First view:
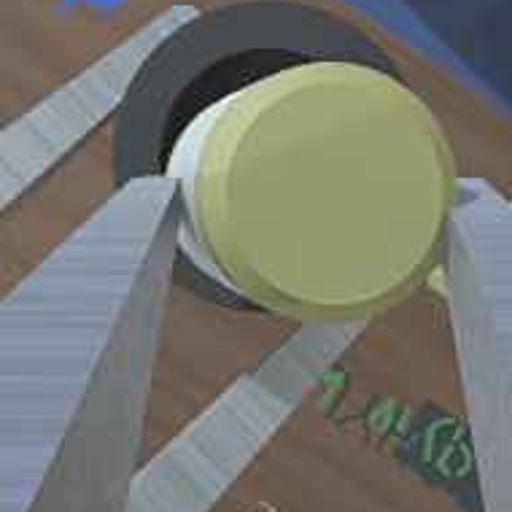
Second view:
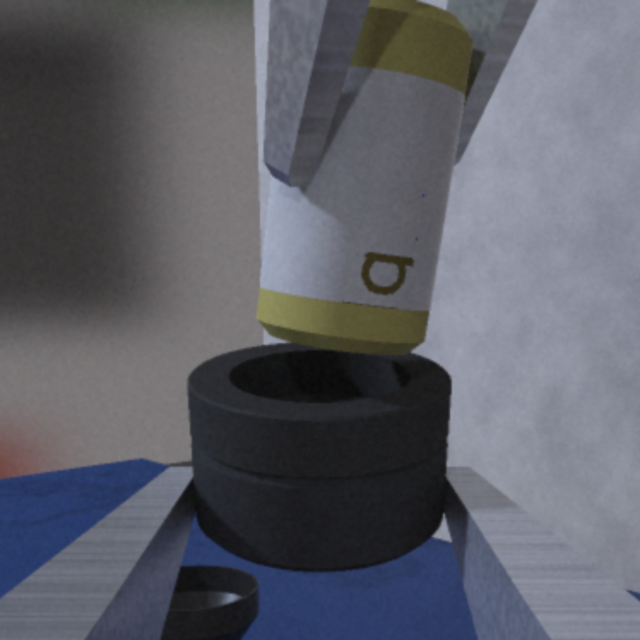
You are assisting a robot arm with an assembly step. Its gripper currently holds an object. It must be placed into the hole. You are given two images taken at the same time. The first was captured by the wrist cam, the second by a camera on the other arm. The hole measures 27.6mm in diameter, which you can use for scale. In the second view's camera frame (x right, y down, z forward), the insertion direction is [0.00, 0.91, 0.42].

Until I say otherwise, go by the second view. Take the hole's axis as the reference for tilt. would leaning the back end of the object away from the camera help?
no
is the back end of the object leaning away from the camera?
yes
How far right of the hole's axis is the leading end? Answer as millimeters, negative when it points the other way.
2.9
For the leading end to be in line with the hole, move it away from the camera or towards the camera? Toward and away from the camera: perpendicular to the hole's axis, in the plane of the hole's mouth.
away
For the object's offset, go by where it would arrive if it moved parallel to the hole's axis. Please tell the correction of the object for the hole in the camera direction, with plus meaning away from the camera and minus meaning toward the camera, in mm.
+3.2 mm
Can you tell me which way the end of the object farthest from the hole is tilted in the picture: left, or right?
Right
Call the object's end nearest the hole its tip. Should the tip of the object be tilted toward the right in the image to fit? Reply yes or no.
yes
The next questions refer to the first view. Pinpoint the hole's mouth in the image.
x=267, y=157
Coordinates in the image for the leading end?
x=262, y=191
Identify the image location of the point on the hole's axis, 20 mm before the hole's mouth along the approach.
x=261, y=154
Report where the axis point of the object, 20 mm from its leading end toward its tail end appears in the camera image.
x=291, y=192
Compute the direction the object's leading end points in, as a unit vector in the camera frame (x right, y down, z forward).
[-0.18, -0.06, 0.98]
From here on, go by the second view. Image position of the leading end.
x=338, y=342
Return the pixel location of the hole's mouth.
x=319, y=374
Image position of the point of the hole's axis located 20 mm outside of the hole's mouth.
x=319, y=237
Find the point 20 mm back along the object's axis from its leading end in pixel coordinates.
x=358, y=198
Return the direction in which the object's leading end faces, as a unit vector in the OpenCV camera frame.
[-0.13, 0.95, 0.28]
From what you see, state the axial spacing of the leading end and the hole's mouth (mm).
5.7
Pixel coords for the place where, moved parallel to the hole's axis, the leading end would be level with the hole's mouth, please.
x=338, y=380
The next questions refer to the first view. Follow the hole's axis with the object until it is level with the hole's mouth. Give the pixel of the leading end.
x=264, y=191
